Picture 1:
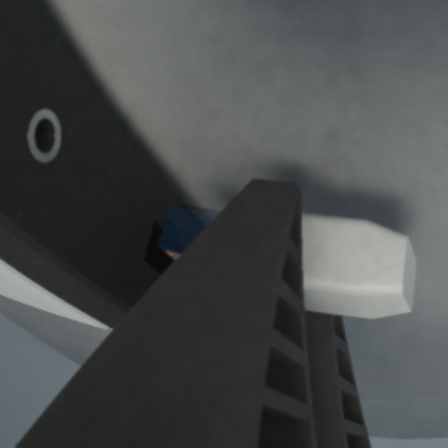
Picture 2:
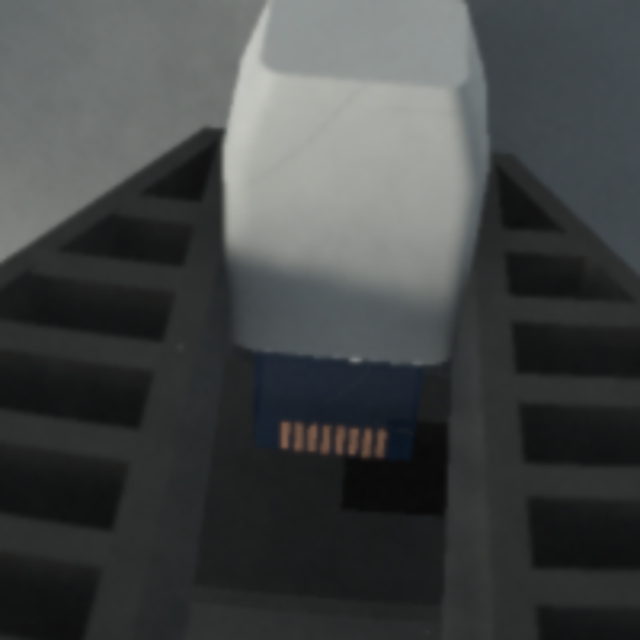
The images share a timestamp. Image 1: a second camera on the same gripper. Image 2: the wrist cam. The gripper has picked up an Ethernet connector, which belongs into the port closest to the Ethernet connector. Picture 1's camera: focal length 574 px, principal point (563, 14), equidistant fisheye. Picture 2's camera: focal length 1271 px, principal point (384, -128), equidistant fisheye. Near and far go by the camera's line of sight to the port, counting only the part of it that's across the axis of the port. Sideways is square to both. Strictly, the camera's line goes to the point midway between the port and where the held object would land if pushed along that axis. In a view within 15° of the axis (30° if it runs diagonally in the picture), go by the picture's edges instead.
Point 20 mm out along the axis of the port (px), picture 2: (450, 314)

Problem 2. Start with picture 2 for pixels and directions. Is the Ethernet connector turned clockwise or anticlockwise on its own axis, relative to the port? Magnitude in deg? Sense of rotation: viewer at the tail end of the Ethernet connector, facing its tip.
Clockwise, 0.5 degrees
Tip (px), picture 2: (334, 420)
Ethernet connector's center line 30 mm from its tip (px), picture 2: (358, 136)

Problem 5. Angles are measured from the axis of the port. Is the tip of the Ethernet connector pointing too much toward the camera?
No

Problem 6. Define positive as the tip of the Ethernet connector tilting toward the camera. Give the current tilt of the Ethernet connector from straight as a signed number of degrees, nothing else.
-2.8

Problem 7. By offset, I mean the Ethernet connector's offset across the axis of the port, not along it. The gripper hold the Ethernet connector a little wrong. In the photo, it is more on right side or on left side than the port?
Left side
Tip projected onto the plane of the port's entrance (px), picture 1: (146, 235)

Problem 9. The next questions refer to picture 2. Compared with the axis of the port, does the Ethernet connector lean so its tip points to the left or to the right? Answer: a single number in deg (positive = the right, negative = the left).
0.0
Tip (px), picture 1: (179, 241)
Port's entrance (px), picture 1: (165, 254)
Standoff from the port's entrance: 6.5 mm
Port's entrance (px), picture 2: (421, 477)
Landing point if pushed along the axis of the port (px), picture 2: (330, 468)
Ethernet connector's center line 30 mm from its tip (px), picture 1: (355, 270)

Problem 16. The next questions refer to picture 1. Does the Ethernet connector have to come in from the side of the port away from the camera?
No

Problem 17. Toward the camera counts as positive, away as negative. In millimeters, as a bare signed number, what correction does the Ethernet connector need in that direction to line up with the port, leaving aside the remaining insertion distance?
-6.8
